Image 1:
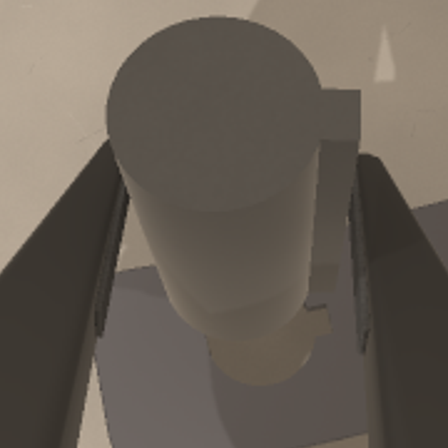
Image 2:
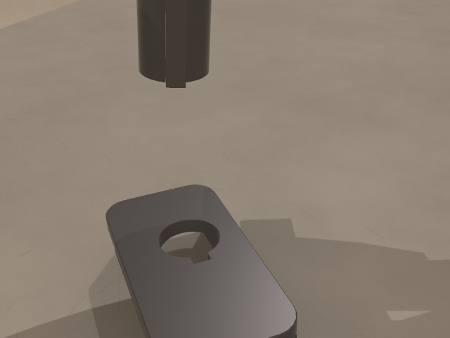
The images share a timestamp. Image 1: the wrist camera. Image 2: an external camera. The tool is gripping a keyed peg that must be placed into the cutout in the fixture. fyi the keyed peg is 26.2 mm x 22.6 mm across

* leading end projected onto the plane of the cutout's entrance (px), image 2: [189, 237]
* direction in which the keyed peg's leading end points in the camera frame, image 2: [-0.05, 0.85, 0.52]

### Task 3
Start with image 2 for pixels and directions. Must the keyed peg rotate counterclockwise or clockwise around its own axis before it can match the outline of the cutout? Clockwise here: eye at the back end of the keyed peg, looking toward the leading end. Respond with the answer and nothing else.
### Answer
counterclockwise
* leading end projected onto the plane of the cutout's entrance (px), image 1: [258, 333]
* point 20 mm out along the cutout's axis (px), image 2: [185, 193]
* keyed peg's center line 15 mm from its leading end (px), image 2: [174, 23]
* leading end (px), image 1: [237, 271]
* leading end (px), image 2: [174, 69]
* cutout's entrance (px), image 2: [189, 237]

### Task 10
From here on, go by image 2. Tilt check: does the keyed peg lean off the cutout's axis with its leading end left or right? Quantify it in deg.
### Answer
5° left

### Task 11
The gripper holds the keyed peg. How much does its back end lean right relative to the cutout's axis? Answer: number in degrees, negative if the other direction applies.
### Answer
5
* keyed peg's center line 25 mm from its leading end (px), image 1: [229, 217]
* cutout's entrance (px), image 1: [260, 333]
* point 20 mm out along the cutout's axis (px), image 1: [255, 318]
